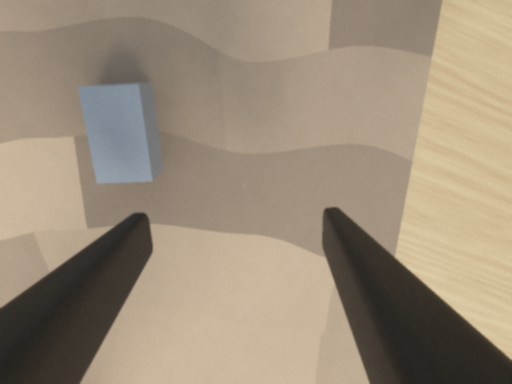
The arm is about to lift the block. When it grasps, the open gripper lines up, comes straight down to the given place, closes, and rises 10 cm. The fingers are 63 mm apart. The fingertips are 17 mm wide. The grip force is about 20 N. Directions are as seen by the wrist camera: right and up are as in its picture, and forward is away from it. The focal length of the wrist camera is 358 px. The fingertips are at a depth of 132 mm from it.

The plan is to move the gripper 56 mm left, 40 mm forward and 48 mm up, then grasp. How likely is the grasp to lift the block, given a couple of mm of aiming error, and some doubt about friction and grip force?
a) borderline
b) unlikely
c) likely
c

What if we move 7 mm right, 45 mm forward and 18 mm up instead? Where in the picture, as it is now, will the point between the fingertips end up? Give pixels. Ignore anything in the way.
[255, 183]

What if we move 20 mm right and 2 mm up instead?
[291, 224]
